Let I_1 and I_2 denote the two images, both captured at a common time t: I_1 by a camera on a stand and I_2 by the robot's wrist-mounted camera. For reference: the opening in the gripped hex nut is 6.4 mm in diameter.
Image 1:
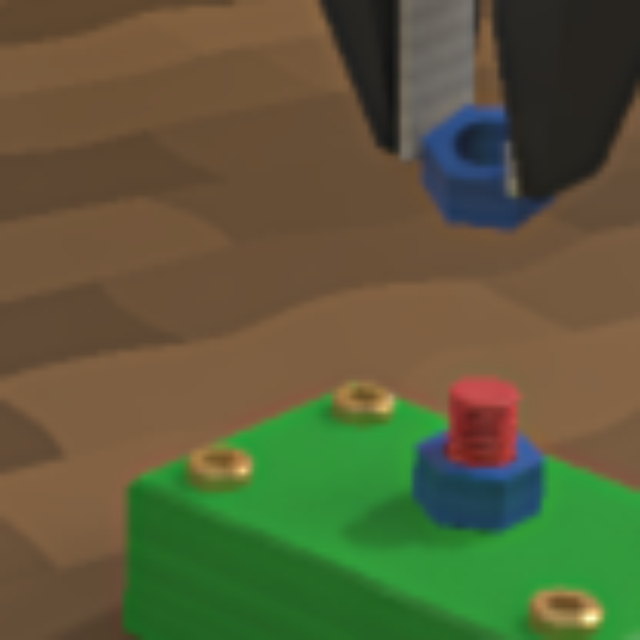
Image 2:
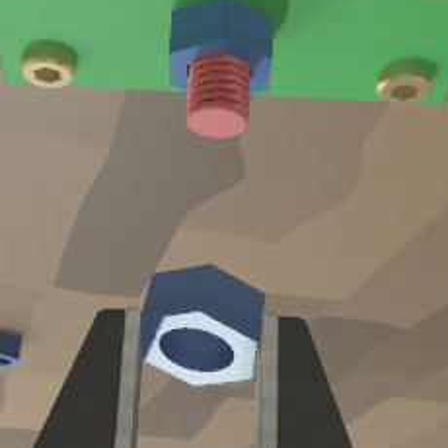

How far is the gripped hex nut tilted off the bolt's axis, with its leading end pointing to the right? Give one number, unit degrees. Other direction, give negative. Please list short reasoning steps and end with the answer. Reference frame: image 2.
Leading end at (208, 300)
10 mm back along its center line: (184, 401)
If it were straight, that would be at (202, 416)
The difference has a component of 18.2 px to the left
At about 12.47 px/mm, that's 18.2 / 12.47 = 1.5 mm
Its back end leans asin(1.5 / 10) = 9° that way, so its leading end points to the right
Answer: 9
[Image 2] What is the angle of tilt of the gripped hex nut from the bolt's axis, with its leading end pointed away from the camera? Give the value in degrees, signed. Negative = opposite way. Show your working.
If it were straight, the gripped hex nut would be seen about 70° from end-on
It's seen about 55° from end-on
Its back end leans 70 - 55 = 15° nearer to the camera, so its leading end points further from the camera
Answer: 15
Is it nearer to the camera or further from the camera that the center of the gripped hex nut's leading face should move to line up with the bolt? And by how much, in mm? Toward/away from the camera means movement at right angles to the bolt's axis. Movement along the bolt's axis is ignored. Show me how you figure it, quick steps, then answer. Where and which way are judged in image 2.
Image 2: leading end at (208, 300), bolt at (217, 123)
Image 1: leading end at (490, 193), bolt at (484, 390)
Let g be the gap along the axis, d the offset away from image 2's camera, and s the offset to the right in image 2
s ≈ 0.0 mm
In image 2 it looks 15.0 mm out along the axis: 0.87 g + 0.49 d = 15.0
In image 1 it looks -0.7 mm across the axis (right is positive): 0.59 d - 0.8 s = -0.7
Solving: g = 17.9 mm, d = -1.2 mm
Answer: further, 1.2 mm
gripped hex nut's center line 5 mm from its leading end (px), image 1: (490, 144)
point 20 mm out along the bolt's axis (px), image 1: (500, 165)
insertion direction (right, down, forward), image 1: [-0.04, 0.94, 0.34]
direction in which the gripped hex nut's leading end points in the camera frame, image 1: [0.02, 0.80, 0.60]
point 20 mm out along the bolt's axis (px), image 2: (206, 329)
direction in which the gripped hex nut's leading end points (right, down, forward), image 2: [0.19, -0.74, 0.65]
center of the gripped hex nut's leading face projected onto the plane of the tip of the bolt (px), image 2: (217, 118)
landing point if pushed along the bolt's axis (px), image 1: (476, 394)
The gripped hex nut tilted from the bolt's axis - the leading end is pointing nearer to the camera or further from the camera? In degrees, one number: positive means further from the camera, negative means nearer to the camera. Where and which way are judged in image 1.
17
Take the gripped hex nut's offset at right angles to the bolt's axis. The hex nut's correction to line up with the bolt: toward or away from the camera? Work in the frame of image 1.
Away
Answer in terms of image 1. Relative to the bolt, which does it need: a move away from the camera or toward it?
away
